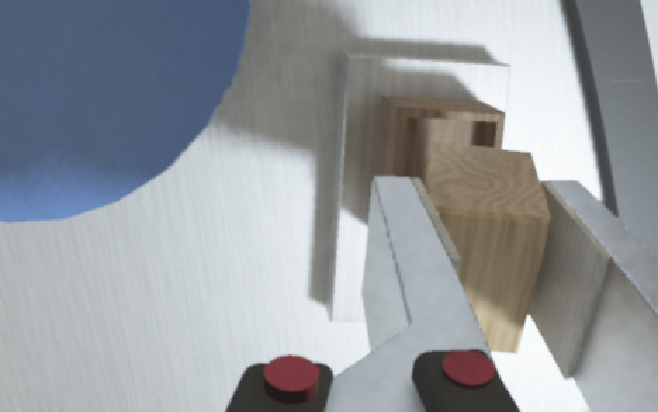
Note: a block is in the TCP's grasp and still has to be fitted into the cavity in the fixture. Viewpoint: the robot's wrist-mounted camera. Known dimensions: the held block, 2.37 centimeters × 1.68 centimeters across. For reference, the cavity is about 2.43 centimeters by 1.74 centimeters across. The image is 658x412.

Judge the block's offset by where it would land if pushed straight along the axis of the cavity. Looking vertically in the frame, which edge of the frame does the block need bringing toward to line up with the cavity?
The top edge
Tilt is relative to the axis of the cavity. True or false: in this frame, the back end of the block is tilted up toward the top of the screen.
False
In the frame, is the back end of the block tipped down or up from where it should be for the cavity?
down
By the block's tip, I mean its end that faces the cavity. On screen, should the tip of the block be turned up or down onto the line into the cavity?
down
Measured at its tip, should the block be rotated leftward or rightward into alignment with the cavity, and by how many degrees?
Leftward, 16°
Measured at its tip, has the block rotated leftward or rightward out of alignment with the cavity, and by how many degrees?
Rightward, 16°
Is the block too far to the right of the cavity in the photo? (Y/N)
Y
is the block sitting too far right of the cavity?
yes
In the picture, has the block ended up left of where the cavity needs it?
No
